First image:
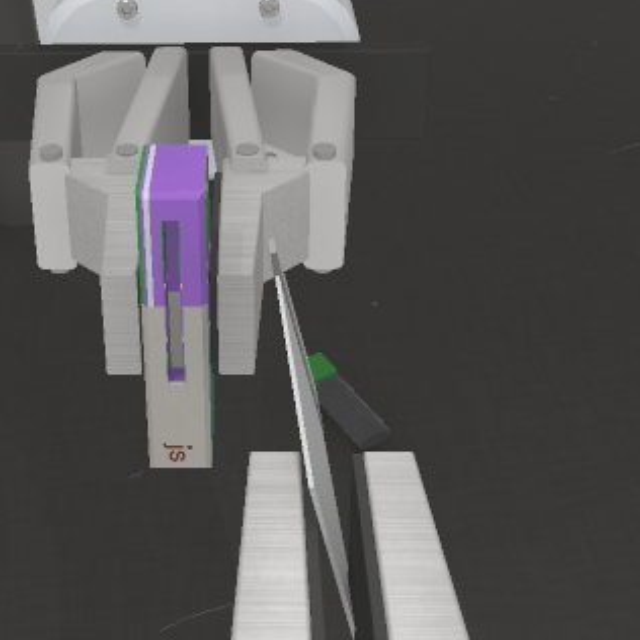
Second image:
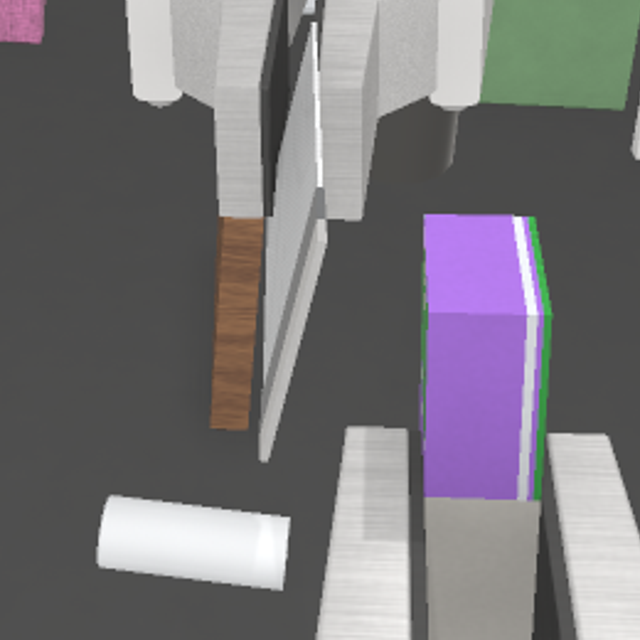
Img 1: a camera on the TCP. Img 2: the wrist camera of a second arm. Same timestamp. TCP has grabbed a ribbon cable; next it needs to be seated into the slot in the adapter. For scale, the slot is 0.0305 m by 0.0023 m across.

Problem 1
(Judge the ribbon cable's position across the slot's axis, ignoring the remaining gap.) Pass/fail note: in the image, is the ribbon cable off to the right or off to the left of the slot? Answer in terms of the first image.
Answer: Off to the right
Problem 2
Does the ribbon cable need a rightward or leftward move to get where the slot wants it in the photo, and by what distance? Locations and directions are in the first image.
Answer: Leftward, 18.7 mm
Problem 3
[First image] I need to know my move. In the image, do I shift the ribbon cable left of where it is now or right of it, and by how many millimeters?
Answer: Left of it, 18.7 mm
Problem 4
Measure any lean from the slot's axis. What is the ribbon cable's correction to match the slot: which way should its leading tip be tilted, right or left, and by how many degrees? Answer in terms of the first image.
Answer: Right, 4 degrees
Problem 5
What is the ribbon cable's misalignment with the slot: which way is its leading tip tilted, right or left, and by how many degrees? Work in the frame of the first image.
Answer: Left, 4 degrees
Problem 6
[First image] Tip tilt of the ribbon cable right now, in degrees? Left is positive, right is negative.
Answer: +4°
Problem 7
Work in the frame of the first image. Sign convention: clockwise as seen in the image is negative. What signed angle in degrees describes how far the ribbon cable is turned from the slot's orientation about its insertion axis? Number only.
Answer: 13
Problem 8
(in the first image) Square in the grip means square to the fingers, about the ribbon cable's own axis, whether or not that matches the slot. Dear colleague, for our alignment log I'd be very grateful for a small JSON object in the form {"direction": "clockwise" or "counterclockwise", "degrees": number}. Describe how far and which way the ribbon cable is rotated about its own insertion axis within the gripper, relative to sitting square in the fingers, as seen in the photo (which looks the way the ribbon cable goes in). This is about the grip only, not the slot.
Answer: {"direction": "counterclockwise", "degrees": 13}
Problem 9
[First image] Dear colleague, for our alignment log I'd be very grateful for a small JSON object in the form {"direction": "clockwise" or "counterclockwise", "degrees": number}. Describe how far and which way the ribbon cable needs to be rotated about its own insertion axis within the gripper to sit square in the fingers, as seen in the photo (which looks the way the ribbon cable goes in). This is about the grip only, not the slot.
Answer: {"direction": "clockwise", "degrees": 13}
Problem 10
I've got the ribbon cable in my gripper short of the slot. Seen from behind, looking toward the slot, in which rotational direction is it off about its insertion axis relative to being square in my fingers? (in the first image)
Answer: Counter-clockwise
